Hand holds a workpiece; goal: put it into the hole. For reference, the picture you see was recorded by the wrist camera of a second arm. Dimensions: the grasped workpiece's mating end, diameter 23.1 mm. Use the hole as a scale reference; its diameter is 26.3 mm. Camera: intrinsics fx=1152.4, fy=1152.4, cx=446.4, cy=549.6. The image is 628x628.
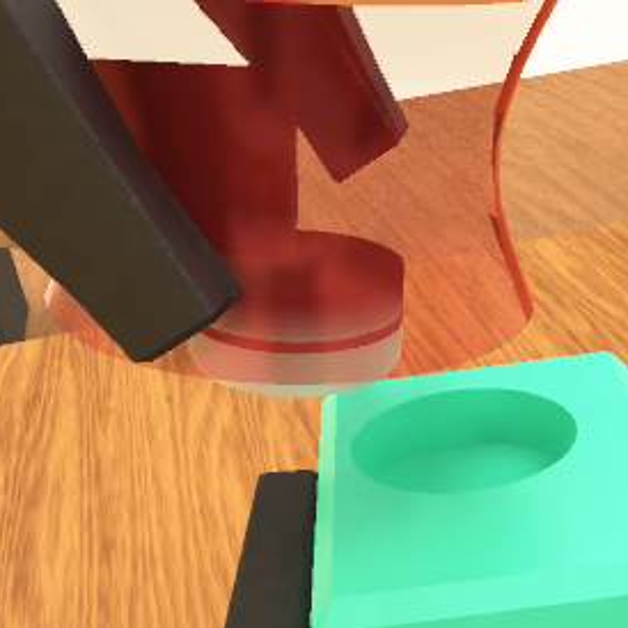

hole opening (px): [463, 436]
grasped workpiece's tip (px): [296, 356]
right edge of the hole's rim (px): [574, 420]
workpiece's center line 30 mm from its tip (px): [292, 65]
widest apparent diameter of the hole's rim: 228 px
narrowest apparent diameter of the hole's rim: 102 px
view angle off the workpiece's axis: 67.8°
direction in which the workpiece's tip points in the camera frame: [-0.06, 0.85, 0.52]
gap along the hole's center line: 12.0 mm
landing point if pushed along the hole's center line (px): [314, 452]

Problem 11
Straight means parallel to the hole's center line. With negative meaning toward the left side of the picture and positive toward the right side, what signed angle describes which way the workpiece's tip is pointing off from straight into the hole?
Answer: -9.4°
